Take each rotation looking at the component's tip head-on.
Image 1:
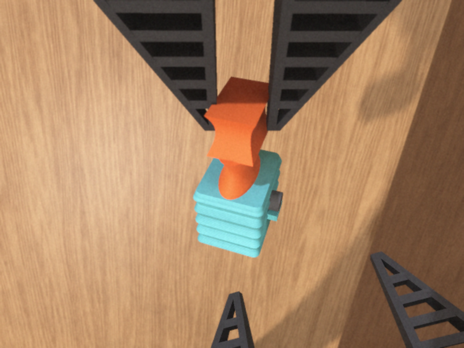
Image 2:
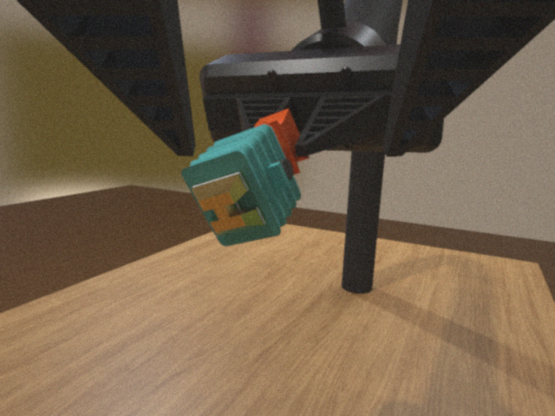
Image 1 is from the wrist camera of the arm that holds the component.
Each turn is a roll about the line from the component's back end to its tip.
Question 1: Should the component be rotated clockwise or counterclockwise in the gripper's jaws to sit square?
Clockwise
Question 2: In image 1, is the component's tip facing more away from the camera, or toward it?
Away
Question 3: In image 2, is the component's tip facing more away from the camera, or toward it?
Toward
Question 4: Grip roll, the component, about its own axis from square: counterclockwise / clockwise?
Counterclockwise
